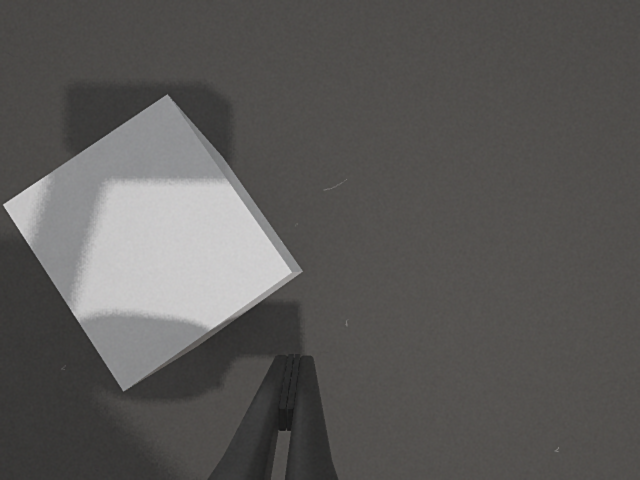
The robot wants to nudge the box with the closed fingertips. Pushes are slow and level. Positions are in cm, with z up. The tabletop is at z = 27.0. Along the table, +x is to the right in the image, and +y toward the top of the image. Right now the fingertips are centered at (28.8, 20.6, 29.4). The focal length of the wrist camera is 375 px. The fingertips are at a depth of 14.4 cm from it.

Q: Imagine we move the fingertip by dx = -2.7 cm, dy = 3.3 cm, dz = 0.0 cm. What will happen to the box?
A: It slides along with almost no turn.

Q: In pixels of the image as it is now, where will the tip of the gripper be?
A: (224, 277)
